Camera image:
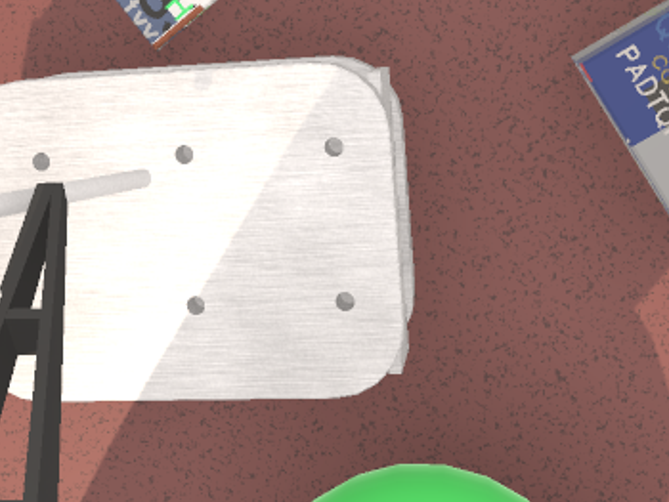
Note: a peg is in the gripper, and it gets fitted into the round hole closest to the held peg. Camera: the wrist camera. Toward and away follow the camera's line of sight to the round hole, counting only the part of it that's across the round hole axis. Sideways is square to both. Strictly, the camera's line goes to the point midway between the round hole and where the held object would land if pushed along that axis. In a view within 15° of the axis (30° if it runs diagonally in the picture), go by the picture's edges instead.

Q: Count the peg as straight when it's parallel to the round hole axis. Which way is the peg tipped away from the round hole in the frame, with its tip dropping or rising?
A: dropping
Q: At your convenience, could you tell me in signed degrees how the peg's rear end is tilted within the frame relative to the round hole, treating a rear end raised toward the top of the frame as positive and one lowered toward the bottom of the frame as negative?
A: +10°
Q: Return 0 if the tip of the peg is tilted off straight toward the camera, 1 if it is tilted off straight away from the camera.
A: 0
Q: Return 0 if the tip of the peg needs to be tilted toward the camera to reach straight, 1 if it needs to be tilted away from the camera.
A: 1
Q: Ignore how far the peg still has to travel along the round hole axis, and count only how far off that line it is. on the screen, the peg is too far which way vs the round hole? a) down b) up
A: a
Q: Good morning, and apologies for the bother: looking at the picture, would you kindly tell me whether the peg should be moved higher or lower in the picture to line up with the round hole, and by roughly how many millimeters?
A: Higher, by 0.8 mm
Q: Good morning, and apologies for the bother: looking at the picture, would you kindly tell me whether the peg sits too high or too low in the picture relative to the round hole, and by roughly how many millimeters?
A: Too low, by 0.8 mm
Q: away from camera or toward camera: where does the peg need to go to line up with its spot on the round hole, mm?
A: toward camera, 2.0 mm
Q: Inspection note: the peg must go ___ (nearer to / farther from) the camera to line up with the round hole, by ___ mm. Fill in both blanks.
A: Nearer to, 2.0 mm
